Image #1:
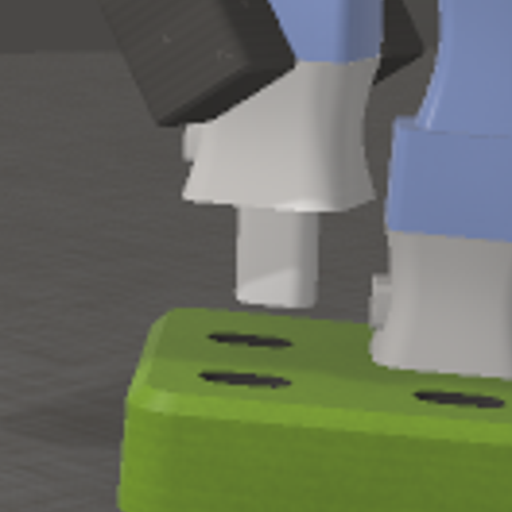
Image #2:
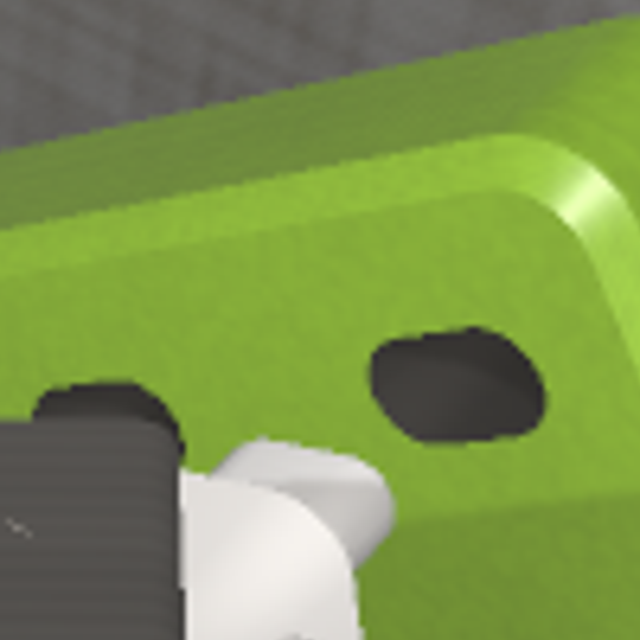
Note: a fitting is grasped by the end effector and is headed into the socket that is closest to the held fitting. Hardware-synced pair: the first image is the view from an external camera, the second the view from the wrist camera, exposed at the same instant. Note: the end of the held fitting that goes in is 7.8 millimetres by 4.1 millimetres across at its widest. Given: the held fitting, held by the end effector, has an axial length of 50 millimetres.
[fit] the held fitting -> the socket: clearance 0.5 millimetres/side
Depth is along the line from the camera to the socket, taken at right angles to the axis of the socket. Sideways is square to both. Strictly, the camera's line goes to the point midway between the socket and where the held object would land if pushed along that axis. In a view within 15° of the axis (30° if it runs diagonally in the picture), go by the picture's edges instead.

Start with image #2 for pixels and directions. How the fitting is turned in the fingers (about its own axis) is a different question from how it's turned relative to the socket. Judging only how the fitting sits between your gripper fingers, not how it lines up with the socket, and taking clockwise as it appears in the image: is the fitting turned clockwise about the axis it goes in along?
No
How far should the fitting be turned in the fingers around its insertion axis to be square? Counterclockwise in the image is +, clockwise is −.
-12°
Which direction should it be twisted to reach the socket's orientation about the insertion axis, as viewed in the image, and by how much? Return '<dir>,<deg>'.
counterclockwise,20
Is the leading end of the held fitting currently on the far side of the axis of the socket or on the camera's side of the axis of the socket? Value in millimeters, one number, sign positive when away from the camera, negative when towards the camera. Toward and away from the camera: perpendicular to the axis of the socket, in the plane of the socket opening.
1.8
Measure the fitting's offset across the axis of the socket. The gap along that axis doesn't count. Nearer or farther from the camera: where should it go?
nearer
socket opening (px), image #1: [245, 379]
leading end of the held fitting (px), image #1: [275, 301]
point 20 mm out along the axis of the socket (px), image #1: [264, 170]
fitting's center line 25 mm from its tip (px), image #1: [286, 36]
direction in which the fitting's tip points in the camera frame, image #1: [-0.04, 0.99, 0.12]
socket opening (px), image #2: [455, 387]
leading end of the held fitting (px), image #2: [314, 488]
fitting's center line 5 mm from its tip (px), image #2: [251, 554]
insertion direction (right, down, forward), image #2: [0.60, -0.58, 0.55]
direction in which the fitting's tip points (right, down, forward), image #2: [0.56, -0.58, 0.59]
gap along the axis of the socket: 7.7 mm
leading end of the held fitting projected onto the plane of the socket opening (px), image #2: [414, 390]
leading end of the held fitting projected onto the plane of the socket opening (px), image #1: [267, 381]
